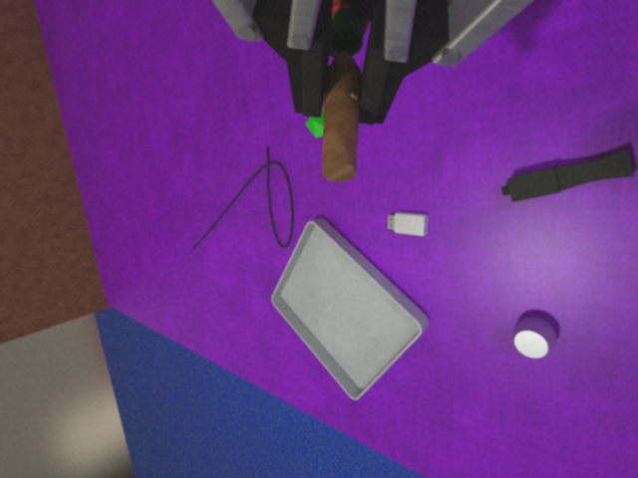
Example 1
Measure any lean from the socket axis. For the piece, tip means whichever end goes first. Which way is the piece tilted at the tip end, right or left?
Left
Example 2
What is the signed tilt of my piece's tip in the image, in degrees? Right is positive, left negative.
-4°
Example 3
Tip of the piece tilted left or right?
Left
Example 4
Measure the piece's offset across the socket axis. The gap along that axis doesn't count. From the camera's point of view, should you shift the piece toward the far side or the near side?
The near side
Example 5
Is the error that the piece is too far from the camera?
Yes
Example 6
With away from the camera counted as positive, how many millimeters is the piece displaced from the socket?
3 mm
